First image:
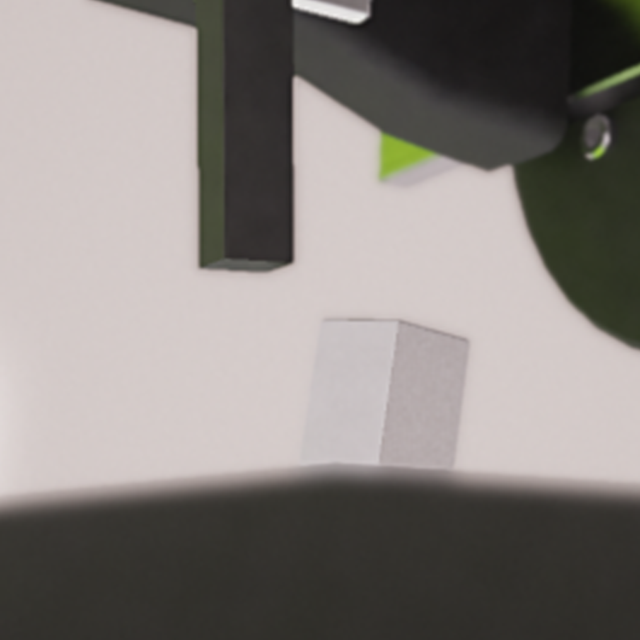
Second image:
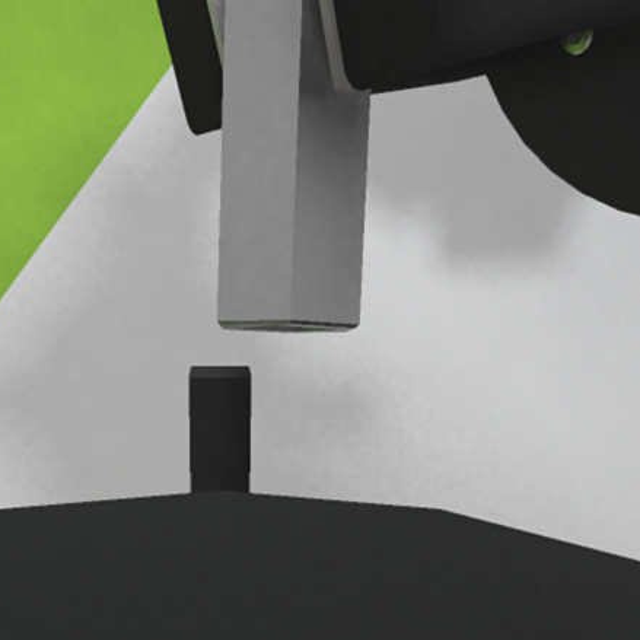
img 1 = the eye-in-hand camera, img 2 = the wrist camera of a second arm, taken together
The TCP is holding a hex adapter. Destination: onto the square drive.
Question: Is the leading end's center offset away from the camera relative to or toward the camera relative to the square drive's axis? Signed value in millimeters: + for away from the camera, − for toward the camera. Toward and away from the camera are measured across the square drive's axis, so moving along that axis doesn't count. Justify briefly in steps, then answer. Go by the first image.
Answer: The first image: leading end at [393, 336], square drive at [246, 266]
The second image: leading end at [285, 328], square drive at [220, 371]
Let g be the gap along the axis, d the offset away from the first image's camera, and s the offset to the right in the first image
s ≈ 11.8 mm
In the first image it looks 5.6 mm out along the axis: 0.99 g + 0.16 d - 0.01 s = 5.6
In the second image it looks 5.8 mm across the axis (right is positive): -0.89 d + 0.45 s = 5.8
Solving: g = 5.9 mm, d = -0.6 mm
Final answer: -0.6
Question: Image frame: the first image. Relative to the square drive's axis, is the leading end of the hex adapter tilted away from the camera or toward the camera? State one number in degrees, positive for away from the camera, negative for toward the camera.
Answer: 6
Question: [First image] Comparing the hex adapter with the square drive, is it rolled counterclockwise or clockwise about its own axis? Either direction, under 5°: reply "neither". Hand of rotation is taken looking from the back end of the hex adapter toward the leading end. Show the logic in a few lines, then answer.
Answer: Across its leading end, its midline runs from [320, 325] to [466, 346]
Matched to the square drive, that would run from [328, 319] to [454, 352]
So it's rolled about 27° counterclockwise
Final answer: Counterclockwise
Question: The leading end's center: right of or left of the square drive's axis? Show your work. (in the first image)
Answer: Leading end at [393, 336], square drive at [246, 266]
Gap along the axis ≈ 5.8 mm
Pushed straight on, it lands at [392, 264]
Its miss has a component of 146.2 px right
Scale that way ≈ 12.41 px/mm
Offset = 146.2 / 12.41 = 11.8 mm
Final answer: Right
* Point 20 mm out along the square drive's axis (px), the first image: [248, 515]
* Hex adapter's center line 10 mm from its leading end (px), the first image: [376, 459]
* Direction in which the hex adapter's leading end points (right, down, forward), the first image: [0.15, -0.98, 0.16]
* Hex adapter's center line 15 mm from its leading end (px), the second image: [292, 151]
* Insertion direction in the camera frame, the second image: [0.00, 0.96, 0.29]
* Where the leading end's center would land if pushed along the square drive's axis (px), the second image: [284, 393]
